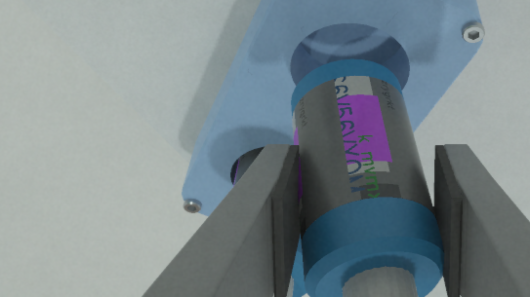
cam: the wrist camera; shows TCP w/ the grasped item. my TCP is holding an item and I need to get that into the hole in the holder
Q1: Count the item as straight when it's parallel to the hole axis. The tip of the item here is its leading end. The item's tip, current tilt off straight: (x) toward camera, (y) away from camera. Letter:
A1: x
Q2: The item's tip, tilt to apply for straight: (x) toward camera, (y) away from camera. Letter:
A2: y
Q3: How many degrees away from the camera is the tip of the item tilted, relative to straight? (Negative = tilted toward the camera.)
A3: -2°
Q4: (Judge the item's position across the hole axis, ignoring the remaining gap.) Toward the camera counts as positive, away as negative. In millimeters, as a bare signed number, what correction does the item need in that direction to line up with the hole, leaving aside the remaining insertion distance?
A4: 1.2
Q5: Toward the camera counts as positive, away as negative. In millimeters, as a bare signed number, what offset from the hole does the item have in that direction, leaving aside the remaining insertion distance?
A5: -1.2
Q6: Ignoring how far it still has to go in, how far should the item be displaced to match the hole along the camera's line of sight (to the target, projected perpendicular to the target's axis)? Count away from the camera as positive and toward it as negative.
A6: -1.2 mm
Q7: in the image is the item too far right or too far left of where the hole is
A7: too far left
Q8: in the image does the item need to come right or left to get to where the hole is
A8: right
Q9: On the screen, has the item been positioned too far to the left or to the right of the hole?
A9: It has been positioned too far to the left.
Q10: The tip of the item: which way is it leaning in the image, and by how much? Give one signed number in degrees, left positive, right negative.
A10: 9°
